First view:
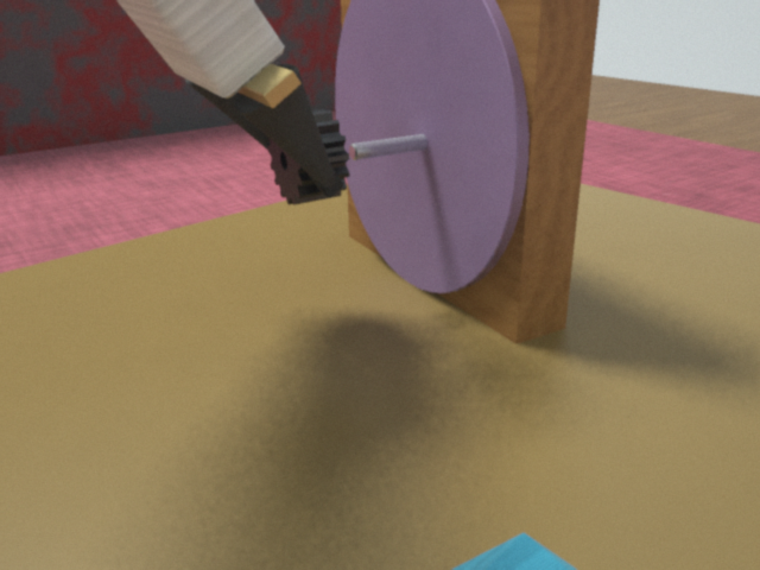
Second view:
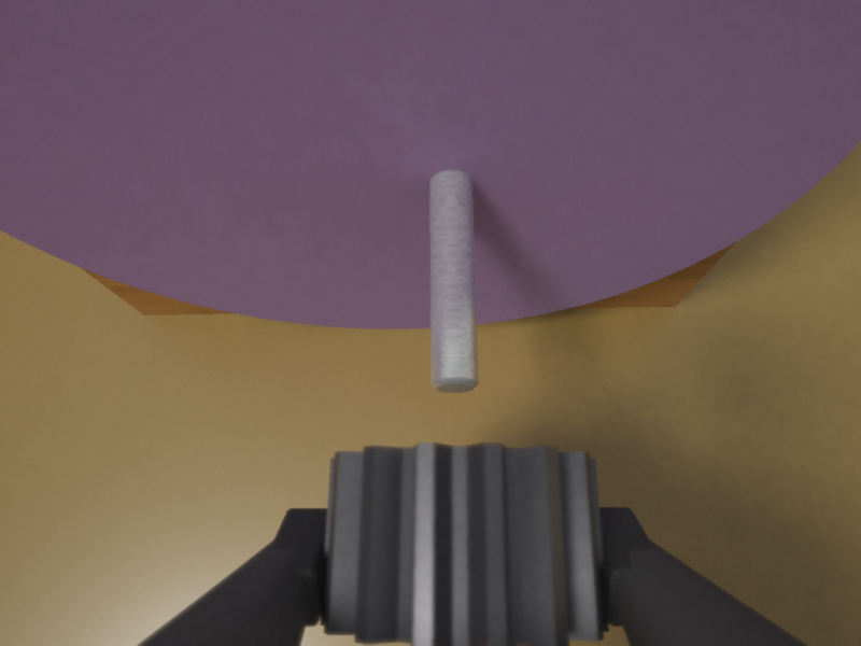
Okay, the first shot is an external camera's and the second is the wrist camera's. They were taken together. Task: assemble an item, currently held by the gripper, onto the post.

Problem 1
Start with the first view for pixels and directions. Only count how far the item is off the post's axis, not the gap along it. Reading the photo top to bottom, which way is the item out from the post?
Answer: Toward the top

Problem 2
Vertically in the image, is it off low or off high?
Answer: High

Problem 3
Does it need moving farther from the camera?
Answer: Yes.

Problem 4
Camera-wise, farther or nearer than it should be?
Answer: Nearer
